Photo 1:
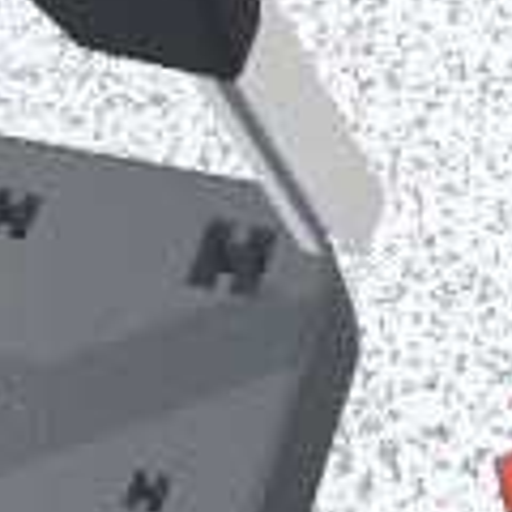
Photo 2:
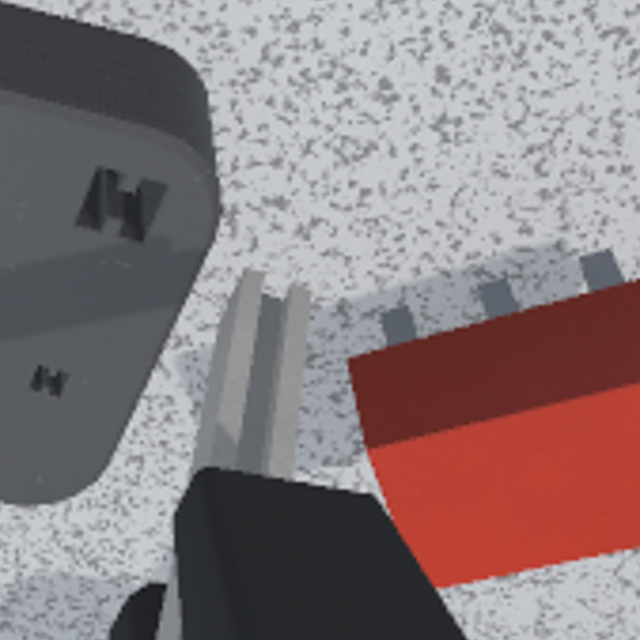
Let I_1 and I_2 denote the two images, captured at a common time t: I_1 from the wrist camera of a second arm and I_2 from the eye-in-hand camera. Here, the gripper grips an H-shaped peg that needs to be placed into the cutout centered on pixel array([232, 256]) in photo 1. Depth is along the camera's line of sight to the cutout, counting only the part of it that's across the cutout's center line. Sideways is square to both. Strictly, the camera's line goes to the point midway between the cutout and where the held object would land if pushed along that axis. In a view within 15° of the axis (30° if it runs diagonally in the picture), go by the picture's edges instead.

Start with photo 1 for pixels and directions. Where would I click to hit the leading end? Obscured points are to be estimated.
(345, 224)
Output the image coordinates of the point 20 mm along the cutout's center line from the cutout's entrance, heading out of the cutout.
(193, 172)
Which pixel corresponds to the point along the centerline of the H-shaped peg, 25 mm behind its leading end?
(262, 86)
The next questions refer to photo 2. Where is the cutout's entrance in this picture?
(121, 206)
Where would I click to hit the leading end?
(264, 305)
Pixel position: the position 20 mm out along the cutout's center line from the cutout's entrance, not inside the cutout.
(124, 314)
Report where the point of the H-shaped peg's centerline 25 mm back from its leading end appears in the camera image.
(244, 440)
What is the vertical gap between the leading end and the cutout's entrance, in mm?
13.0 mm
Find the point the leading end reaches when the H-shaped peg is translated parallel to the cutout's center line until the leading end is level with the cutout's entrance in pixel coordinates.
(254, 235)
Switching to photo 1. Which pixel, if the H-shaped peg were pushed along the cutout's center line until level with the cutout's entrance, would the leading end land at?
(363, 277)
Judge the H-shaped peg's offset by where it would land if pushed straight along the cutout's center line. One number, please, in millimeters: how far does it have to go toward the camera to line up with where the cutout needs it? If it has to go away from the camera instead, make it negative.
-8.7 mm
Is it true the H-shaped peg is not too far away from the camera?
Yes
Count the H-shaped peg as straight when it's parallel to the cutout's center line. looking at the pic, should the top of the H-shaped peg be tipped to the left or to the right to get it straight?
right
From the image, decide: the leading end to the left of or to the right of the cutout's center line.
Right
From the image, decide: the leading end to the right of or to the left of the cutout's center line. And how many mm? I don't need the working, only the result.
Right, 12.1 mm
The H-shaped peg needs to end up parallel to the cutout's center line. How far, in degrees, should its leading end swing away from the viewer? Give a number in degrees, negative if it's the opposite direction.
10
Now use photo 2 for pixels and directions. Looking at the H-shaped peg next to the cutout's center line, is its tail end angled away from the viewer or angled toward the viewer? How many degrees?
Toward, 8°
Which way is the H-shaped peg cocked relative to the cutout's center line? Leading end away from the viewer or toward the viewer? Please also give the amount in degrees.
Away, 8°
